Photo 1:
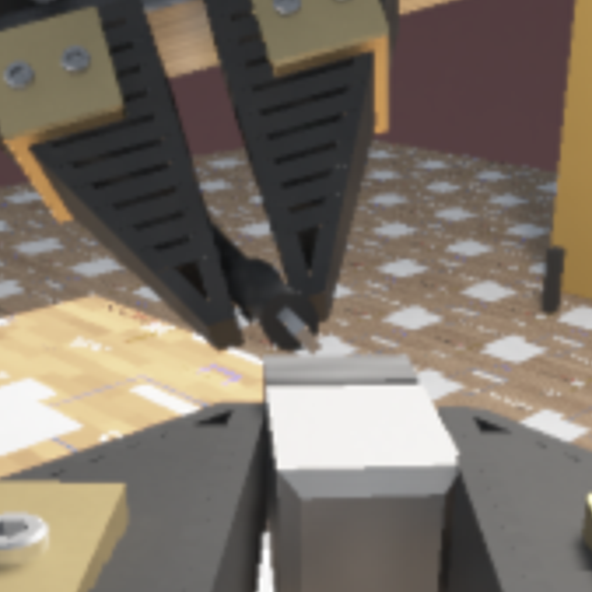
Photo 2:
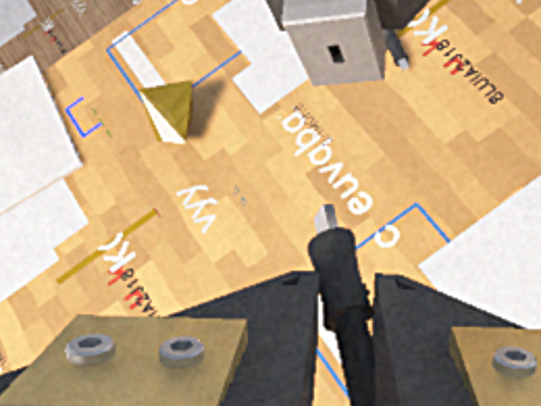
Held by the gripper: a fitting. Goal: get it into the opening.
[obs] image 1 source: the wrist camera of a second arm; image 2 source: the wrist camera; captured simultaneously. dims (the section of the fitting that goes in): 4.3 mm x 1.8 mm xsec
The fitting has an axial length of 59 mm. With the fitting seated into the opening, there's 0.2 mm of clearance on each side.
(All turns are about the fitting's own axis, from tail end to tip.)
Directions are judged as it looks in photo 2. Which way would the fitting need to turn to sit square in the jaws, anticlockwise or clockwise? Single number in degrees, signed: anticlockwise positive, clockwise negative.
22

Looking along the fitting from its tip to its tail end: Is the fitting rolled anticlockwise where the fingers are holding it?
Yes

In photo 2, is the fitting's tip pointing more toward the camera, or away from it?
Away

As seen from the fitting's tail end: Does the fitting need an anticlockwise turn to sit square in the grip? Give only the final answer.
Yes

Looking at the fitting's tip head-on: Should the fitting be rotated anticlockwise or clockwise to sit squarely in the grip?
Clockwise
